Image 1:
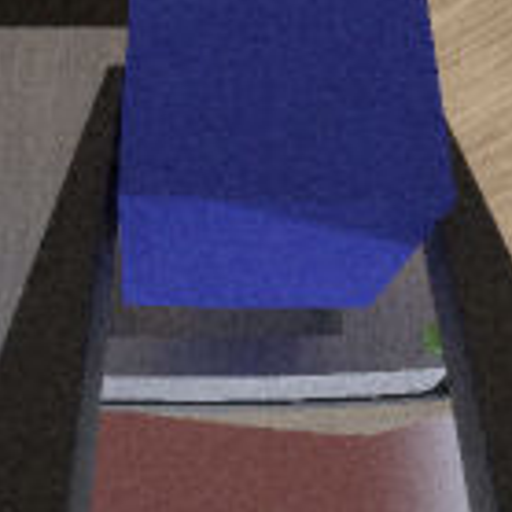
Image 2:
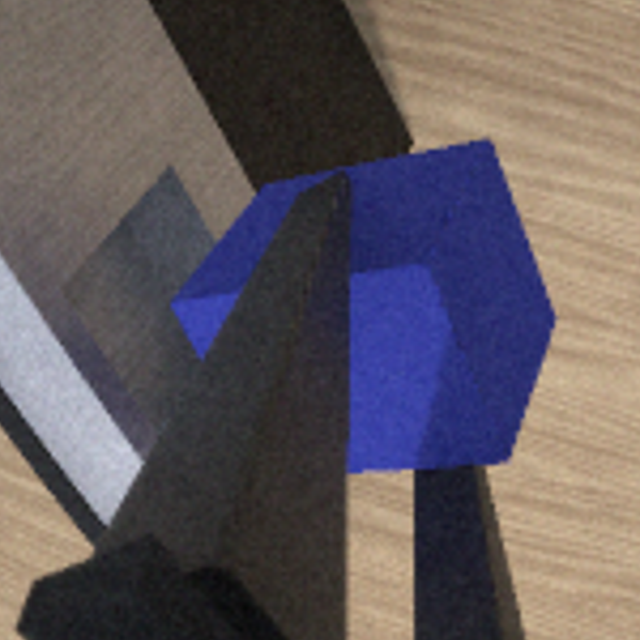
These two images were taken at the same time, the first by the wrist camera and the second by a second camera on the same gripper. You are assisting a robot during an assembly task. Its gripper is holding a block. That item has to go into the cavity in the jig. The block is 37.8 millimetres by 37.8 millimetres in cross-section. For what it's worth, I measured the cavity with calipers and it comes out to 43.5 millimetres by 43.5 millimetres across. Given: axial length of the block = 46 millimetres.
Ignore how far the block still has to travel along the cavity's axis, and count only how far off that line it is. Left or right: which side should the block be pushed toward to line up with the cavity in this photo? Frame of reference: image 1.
left

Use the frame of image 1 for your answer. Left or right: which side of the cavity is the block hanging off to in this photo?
right

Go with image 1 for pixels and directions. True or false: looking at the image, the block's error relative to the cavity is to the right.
True

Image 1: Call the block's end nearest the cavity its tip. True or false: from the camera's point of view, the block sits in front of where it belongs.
True

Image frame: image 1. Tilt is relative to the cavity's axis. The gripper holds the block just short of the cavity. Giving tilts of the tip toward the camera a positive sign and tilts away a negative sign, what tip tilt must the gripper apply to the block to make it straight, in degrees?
+2°

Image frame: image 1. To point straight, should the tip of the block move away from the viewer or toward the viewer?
toward

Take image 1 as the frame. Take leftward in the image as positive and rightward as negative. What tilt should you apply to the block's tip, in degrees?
-5°

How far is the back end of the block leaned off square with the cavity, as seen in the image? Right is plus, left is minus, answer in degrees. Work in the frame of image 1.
5°
